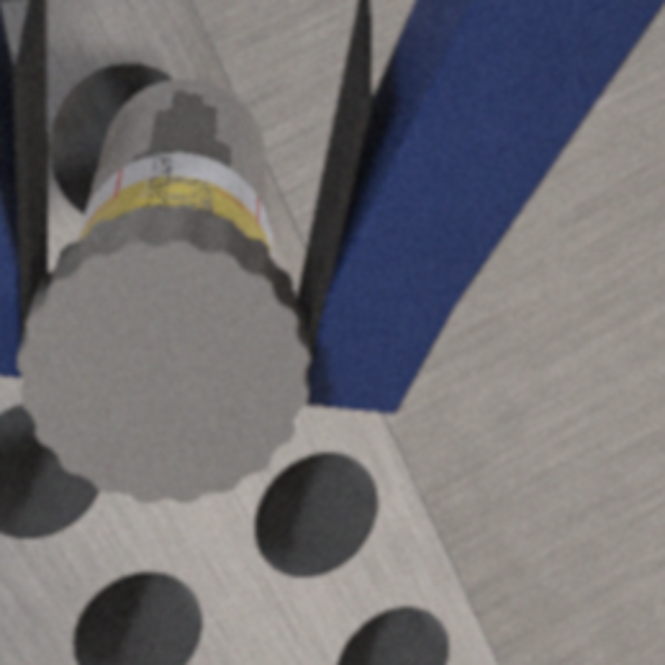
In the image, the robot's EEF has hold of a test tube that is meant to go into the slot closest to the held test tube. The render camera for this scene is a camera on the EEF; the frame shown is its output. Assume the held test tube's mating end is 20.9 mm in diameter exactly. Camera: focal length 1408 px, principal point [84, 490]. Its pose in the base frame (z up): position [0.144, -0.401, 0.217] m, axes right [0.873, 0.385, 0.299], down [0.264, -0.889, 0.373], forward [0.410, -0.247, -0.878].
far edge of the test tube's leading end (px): [245, 194]
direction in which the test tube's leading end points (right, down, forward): [0.09, -0.50, 0.86]
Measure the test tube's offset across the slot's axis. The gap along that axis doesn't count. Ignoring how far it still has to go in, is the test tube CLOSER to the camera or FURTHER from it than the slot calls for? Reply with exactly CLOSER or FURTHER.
FURTHER
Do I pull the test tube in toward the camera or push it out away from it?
Pull it in toward the camera, 4.0 mm.
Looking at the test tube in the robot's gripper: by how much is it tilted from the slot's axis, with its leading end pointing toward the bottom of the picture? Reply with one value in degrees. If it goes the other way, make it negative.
-16
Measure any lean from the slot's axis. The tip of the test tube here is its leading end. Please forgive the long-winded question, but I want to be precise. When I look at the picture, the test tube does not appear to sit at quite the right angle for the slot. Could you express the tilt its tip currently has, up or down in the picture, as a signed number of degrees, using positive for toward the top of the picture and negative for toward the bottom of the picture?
+16°
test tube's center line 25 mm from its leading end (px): [177, 225]
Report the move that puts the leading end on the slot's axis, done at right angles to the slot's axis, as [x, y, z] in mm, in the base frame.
[-4.1, -1.6, 0.0]
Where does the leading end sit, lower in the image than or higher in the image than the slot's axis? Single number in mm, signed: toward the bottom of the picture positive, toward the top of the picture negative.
-1.7
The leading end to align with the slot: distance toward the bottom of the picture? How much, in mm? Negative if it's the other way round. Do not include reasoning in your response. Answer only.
1.7
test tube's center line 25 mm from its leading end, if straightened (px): [264, 195]
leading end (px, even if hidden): [184, 158]
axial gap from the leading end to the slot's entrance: 10.4 mm
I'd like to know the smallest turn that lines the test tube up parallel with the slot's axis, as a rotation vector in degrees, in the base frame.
[-16, 18, 0]
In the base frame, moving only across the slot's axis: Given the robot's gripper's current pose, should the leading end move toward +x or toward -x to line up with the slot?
-x
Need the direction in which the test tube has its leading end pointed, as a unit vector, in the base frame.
[0.30, 0.27, -0.92]
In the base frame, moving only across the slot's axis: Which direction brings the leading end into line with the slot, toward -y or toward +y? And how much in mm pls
1.6 mm -y
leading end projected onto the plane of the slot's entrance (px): [156, 145]
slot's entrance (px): [126, 146]
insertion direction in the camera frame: [-0.30, -0.37, 0.88]
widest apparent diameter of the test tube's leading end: 146 px
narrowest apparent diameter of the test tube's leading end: 142 px
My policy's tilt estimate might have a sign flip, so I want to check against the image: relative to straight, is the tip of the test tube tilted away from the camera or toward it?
The tip is tilted away from the camera.
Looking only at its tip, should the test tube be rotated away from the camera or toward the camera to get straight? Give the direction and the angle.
Toward the camera, 17°
